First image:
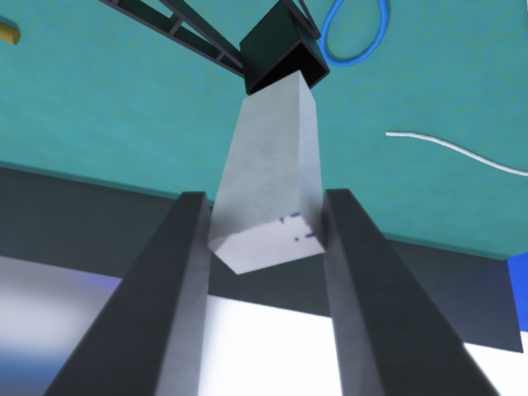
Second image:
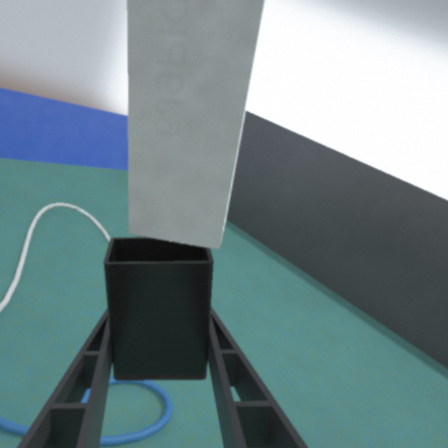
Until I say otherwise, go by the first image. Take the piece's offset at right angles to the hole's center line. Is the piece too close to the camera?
No.
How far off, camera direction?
2.9 mm too far from the camera.
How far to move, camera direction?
2.9 mm toward the camera.
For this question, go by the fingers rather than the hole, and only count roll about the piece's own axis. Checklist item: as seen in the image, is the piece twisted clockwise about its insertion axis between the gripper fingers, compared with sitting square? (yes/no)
No
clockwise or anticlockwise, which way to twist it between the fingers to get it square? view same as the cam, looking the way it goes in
clockwise
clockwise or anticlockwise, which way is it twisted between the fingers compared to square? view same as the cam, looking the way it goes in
anticlockwise
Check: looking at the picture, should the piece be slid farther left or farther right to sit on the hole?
Farther right
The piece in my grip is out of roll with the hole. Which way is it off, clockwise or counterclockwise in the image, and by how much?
Clockwise, by 13°.
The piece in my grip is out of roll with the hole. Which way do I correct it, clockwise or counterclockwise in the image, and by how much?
Counterclockwise, by 13°.
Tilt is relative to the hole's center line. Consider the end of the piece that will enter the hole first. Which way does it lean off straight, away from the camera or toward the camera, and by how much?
Away from the camera, 10°
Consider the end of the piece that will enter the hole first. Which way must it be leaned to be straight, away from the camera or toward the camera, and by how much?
Toward the camera, 10°
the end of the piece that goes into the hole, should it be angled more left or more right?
left
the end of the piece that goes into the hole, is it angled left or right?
right
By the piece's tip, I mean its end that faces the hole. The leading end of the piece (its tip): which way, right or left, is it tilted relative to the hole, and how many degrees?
Right, 9°
